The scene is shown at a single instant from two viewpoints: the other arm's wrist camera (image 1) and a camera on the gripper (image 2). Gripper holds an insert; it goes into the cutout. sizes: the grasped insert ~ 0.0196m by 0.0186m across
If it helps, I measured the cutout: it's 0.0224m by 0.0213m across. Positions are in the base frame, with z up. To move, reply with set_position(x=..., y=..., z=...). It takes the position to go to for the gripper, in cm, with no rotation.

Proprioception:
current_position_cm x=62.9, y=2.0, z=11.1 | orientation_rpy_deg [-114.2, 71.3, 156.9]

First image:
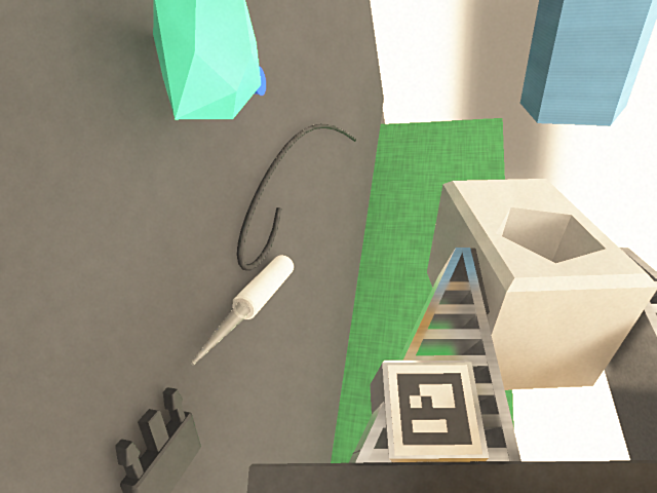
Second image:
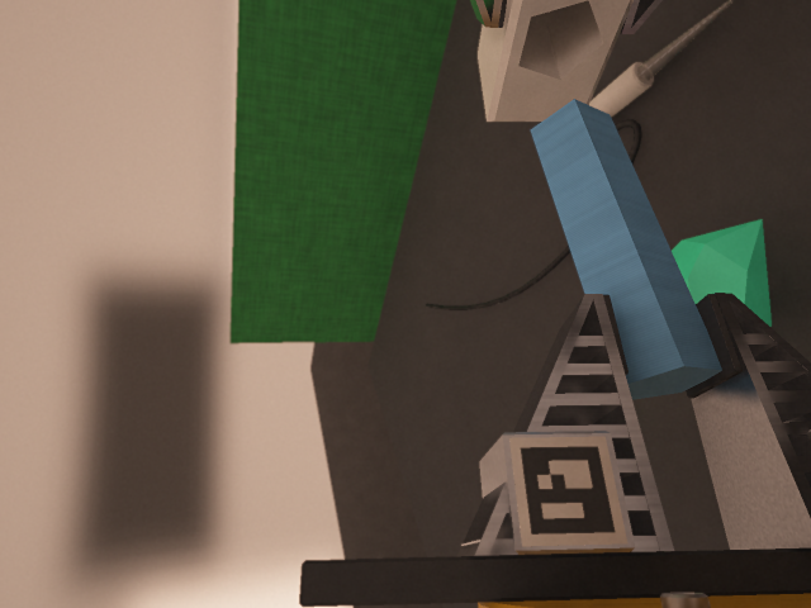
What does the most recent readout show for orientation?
[-114.2, 71.3, 156.9]
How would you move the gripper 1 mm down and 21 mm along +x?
set_position(x=65.0, y=2.0, z=11.0)
